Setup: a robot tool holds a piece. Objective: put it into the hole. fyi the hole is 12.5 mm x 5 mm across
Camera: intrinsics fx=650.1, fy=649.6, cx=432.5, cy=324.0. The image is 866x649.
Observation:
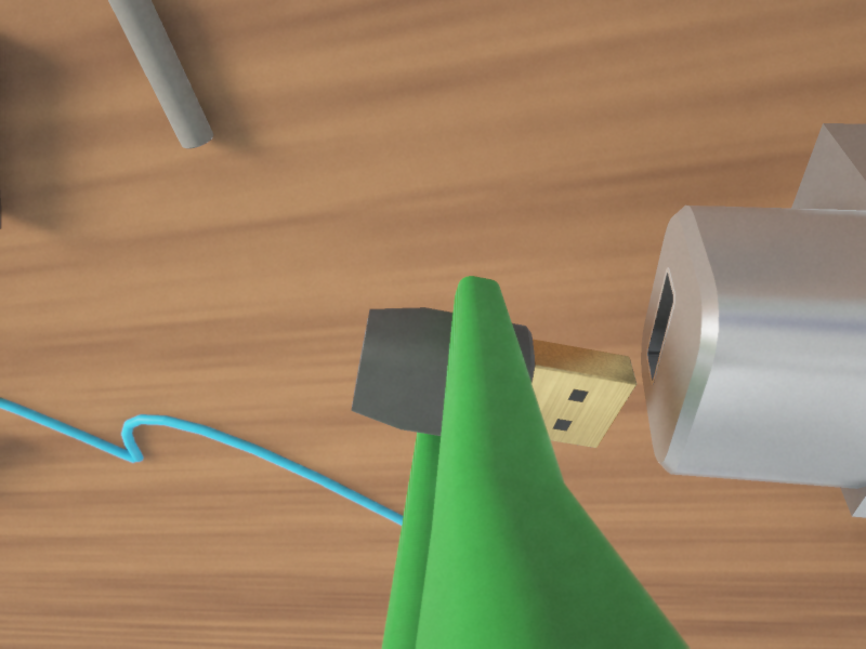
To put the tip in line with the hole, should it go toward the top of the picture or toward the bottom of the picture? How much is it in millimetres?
9 mm up
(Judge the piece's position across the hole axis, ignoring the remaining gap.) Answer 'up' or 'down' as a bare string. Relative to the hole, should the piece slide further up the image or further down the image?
up
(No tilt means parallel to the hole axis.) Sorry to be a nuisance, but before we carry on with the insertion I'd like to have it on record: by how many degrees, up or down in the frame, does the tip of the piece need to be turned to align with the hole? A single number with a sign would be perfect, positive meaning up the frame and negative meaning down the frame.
+6°
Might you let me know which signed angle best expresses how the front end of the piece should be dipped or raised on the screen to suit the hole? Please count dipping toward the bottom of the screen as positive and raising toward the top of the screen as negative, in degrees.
-6°
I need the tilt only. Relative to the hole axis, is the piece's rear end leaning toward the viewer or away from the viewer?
toward
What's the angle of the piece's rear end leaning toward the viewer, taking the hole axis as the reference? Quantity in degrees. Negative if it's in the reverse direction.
+14
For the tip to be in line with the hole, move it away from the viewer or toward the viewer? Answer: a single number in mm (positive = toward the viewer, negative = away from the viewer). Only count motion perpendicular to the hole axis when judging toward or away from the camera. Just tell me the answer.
+4
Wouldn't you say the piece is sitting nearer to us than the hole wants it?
No
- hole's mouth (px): (659, 328)
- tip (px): (613, 403)
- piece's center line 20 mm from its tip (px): (448, 375)
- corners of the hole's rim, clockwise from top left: (667, 270), (674, 299), (652, 382), (647, 352)
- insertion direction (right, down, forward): [0.99, 0.05, -0.12]
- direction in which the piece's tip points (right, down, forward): [0.98, 0.17, 0.11]
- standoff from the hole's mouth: 4 mm
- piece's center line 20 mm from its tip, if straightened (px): (445, 392)
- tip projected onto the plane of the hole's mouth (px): (649, 406)
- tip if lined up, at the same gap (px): (622, 326)
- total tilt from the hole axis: 15°
